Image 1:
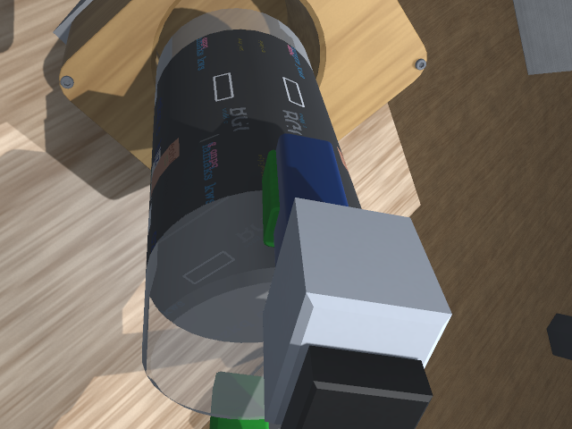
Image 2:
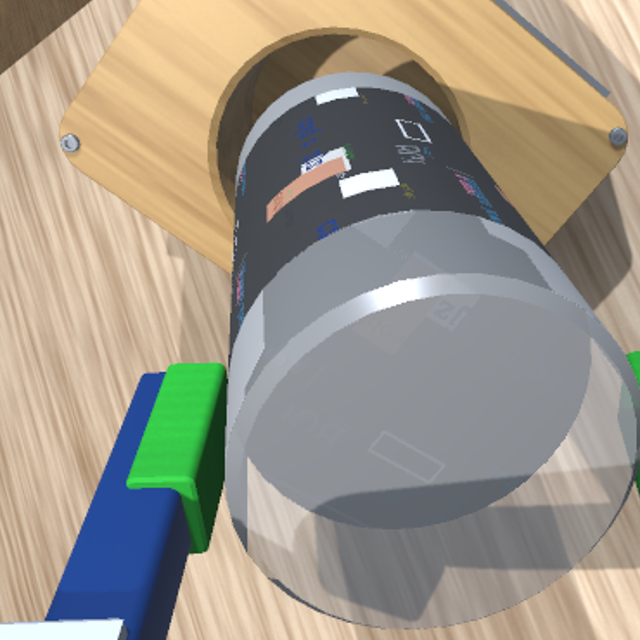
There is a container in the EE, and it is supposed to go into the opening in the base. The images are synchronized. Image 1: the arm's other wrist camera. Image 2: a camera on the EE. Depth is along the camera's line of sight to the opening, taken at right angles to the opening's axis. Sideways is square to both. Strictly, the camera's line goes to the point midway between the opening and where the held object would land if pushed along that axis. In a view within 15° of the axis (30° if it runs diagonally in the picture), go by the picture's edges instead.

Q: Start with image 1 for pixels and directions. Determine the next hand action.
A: Swing the container's back end 8° to the right and 6° nearer to the camera, pivoting on its leading end. Shift the container 5.4 mm to the right. Then slide it straight in.
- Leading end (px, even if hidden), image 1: (234, 81)
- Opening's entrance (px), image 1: (241, 65)
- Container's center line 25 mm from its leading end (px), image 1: (239, 115)
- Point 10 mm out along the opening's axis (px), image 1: (246, 73)
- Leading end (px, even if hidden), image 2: (353, 184)
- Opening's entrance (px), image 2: (340, 162)
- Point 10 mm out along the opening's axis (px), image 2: (337, 171)
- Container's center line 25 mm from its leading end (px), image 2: (364, 217)
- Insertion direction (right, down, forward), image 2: [-0.04, -0.35, 0.93]
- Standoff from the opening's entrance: 9.1 mm
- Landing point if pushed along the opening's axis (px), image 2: (355, 175)
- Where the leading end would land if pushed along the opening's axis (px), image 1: (230, 73)
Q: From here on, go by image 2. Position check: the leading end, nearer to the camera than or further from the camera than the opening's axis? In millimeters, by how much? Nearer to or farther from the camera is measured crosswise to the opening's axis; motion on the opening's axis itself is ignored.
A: 2.4 mm further
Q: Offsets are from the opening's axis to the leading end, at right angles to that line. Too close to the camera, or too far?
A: Too far.
